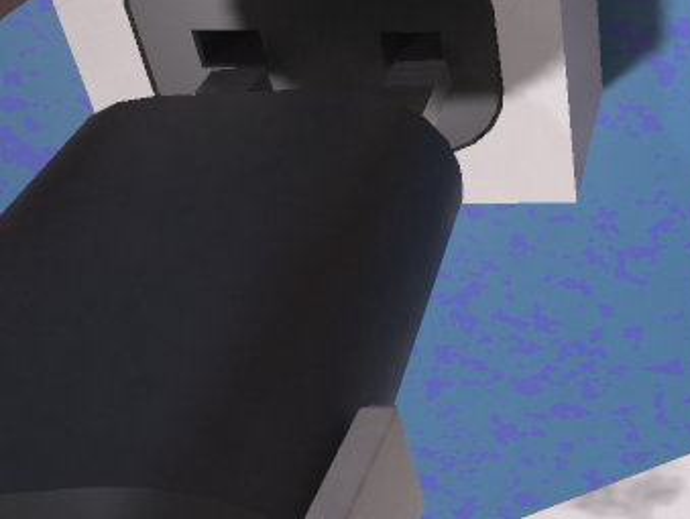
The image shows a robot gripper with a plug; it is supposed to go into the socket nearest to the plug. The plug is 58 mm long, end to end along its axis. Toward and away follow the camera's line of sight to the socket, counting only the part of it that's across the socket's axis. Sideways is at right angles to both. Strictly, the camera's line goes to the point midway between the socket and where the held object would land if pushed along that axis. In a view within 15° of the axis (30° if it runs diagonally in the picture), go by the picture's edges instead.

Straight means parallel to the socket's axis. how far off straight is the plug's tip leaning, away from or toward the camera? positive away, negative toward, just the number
-2°
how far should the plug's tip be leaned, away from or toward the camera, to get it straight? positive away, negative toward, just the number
+2°
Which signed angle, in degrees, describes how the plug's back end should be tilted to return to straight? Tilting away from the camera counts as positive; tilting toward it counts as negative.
-2°
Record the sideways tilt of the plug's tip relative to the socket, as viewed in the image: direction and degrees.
Left, 3°
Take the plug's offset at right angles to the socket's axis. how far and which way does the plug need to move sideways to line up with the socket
3.2 mm left
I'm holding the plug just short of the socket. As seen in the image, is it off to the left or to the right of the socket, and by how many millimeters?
To the right, 3.2 mm
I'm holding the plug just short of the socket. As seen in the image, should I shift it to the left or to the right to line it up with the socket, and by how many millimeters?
To the left, 3.2 mm
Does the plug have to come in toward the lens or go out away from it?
in
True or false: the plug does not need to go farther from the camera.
True
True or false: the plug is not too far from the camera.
False
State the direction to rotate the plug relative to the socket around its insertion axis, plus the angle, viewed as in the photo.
clockwise, 3°
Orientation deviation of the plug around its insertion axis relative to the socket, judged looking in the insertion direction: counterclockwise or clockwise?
counterclockwise
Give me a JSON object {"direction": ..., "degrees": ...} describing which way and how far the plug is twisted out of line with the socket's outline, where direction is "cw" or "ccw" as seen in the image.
{"direction": "ccw", "degrees": 3}
